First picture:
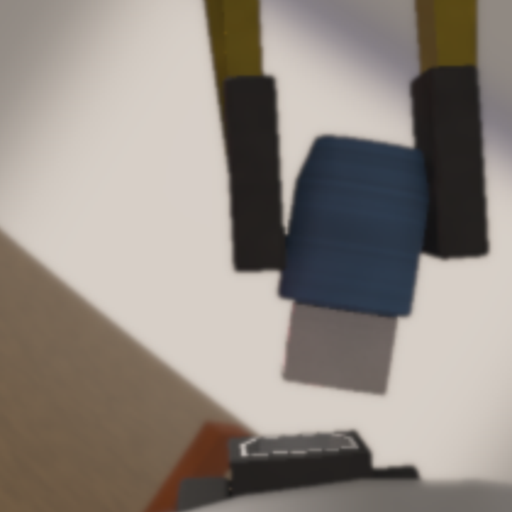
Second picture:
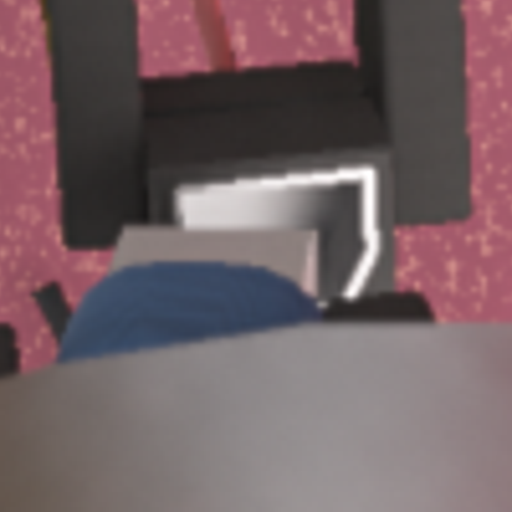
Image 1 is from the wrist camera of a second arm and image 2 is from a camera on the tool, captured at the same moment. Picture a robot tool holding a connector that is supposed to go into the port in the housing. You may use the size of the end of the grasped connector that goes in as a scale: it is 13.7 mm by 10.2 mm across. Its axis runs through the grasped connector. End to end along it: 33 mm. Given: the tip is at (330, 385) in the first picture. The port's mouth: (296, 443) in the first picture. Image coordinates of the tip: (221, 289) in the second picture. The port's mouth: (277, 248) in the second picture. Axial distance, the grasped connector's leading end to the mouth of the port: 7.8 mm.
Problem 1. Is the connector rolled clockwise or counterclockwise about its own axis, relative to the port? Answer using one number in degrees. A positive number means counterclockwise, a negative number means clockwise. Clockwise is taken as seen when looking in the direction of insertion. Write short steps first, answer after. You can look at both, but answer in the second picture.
Across its tip, its midline runs from (128, 287) to (316, 289)
Matched to the port, that would run from (129, 288) to (315, 288)
So it's rolled about 1° clockwise
Answer: -1

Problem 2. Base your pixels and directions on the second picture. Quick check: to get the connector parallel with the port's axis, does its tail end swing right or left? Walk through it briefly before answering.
Tip at (221, 289)
10 mm back along its center line: (203, 355)
If it were straight, that would be at (235, 347)
The difference has a component of 32.5 px left
At about 14.62 px/mm, that's 32.5 / 14.62 = 2.2 mm
Its tail end leans asin(2.2 / 10) = 13° that way, so its tip points right
Answer: Right

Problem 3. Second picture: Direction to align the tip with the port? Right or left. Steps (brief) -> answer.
Tip at (221, 289), port at (277, 248)
Gap along the axis ≈ 7.8 mm
Pushed straight in, it lands at (212, 247)
Its miss has a component of 62.1 px left
Scale that way ≈ 13.16 px/mm
Offset = 62.1 / 13.16 = 4.7 mm
Answer: Right
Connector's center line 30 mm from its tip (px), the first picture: (364, 167)
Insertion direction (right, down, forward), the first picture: [0.05, 0.99, -0.15]
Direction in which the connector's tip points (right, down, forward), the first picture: [-0.16, 0.96, -0.21]
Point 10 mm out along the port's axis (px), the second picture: (293, 302)
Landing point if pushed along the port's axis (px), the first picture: (333, 441)
